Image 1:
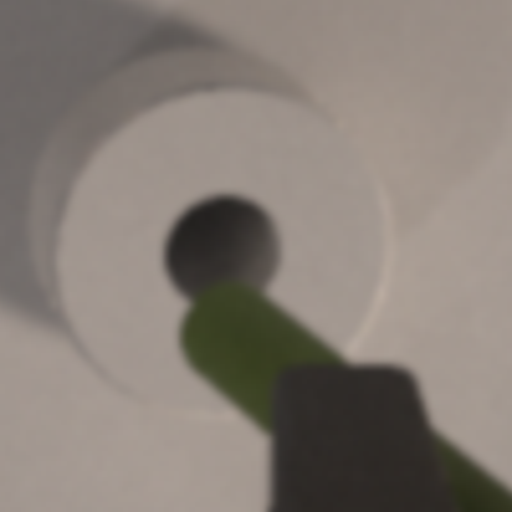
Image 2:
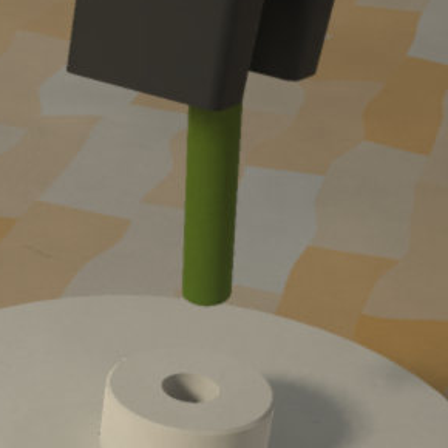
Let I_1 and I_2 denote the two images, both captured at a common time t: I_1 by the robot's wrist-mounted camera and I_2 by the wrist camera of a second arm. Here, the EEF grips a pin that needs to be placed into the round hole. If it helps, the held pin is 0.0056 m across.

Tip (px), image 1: (227, 331)
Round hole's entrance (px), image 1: (223, 253)
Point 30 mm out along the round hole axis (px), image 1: (345, 437)
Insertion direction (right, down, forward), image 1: [-0.15, -0.18, 0.97]
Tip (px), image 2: (206, 291)
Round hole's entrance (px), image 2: (190, 387)
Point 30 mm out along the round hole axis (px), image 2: (225, 148)
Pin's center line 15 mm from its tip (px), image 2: (211, 180)
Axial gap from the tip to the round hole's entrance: 11.7 mm
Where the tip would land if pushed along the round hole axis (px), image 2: (193, 378)
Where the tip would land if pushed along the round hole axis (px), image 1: (186, 265)
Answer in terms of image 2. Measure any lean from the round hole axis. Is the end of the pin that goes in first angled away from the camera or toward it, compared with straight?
away
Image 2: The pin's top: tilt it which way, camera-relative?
Away from the camera.
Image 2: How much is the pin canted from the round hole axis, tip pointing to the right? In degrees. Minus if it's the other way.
5
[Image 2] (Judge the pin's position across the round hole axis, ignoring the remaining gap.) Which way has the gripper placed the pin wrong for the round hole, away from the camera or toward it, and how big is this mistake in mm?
Away from the camera, 2.2 mm.
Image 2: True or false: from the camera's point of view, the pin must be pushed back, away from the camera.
False
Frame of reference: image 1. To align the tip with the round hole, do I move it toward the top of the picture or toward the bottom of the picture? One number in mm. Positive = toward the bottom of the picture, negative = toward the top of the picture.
-0.6
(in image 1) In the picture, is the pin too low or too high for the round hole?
It's too low in the picture.
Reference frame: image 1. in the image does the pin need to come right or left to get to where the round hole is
right
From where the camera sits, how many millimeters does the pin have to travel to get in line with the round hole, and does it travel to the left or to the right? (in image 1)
2.1 mm, to the right
